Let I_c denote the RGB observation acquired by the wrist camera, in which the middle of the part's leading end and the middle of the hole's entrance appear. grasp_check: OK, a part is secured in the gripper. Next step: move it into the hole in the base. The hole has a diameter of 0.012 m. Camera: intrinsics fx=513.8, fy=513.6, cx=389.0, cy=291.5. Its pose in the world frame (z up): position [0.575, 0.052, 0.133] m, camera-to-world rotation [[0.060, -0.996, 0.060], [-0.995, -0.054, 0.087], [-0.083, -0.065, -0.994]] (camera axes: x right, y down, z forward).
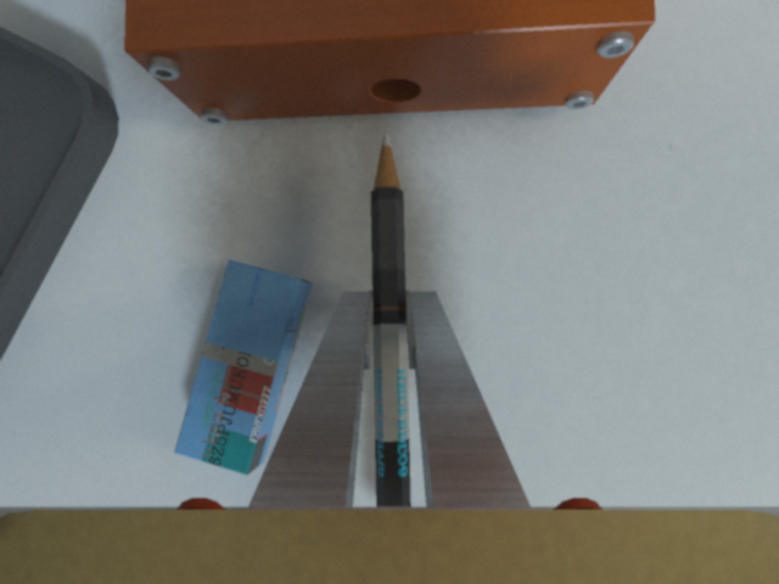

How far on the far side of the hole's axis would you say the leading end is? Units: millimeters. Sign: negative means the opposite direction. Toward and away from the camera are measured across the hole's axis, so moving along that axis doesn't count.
-2.2
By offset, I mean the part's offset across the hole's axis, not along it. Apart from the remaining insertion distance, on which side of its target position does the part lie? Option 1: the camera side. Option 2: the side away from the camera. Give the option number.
1
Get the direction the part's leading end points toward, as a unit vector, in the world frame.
[1.00, 0.08, -0.04]
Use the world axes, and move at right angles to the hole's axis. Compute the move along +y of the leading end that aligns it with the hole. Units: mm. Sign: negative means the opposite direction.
-2.2
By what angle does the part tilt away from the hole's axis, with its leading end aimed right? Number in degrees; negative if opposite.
-0.7
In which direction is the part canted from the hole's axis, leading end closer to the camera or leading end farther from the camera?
farther
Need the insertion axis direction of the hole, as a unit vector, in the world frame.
[1.00, 0.07, 0.00]
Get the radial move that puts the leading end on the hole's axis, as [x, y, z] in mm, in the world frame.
[0.2, -2.2, -2.4]
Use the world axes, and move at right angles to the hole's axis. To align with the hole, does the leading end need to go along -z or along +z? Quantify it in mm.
-z, 2.4 mm
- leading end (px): [385, 132]
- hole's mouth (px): [395, 91]
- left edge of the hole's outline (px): [370, 91]
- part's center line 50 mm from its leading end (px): [390, 347]
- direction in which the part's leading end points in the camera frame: [-0.02, -0.99, 0.10]
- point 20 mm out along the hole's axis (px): [396, 173]
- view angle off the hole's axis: 64.9°
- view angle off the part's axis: 66.8°
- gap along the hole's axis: 10.9 mm
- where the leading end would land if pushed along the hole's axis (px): [385, 87]
